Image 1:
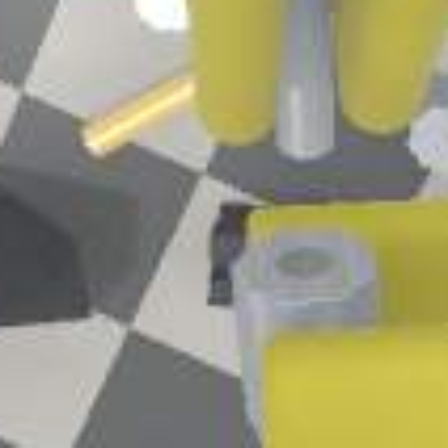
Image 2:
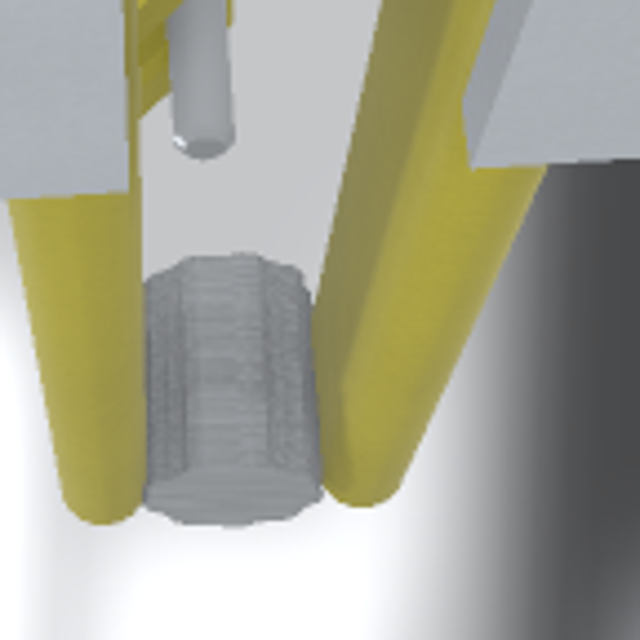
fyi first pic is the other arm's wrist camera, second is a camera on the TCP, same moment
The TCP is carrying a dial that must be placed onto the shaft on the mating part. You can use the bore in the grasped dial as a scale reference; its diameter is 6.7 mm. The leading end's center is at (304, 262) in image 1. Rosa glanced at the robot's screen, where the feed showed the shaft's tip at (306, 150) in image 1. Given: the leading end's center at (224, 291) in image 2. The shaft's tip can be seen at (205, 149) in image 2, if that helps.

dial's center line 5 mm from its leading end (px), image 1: (307, 297)
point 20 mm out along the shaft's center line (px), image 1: (312, 296)
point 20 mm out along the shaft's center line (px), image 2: (216, 327)
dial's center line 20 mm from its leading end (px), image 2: (231, 477)
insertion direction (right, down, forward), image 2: [-0.04, -0.95, 0.31]
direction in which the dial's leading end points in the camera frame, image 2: [-0.02, -0.94, 0.34]
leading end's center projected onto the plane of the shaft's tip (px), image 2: (215, 152)
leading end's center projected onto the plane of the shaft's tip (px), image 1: (299, 146)

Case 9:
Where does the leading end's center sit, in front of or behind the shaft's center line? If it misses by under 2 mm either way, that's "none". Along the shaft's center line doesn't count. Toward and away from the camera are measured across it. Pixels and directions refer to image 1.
none

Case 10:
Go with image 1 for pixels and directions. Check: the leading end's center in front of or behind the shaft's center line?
behind

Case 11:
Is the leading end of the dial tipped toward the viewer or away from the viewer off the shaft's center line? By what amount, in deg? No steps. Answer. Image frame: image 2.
away, 2°

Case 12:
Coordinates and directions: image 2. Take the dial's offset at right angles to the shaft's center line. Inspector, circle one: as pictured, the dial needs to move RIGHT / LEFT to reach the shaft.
Left
